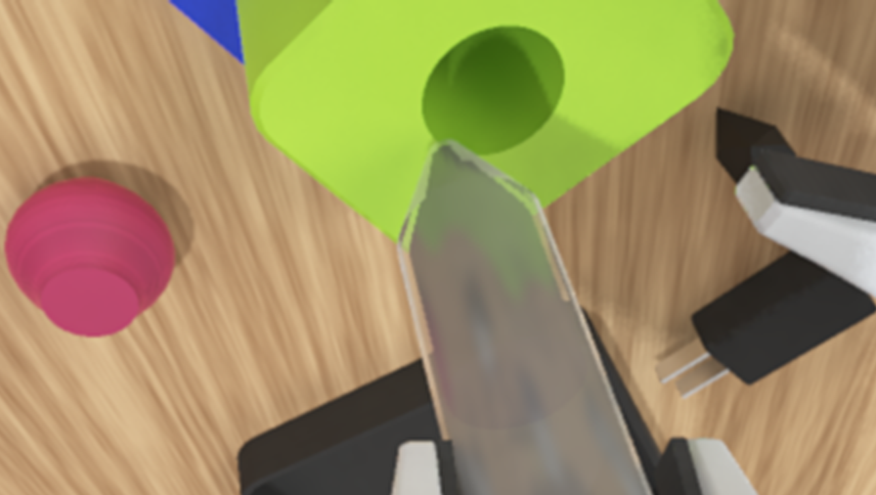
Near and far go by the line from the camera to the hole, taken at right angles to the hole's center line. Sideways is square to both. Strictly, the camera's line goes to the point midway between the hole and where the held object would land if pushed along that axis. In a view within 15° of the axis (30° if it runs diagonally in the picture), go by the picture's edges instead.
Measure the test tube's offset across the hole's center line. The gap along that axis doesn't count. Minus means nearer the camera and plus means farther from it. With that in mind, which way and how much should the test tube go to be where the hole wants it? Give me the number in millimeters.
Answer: -0.9 mm
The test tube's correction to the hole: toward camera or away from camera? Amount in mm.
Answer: Toward camera, 0.9 mm.
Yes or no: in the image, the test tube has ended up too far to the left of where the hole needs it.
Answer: Yes
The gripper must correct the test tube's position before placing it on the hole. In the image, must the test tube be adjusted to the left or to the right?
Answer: To the right
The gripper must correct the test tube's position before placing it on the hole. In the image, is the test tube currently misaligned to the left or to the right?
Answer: To the left
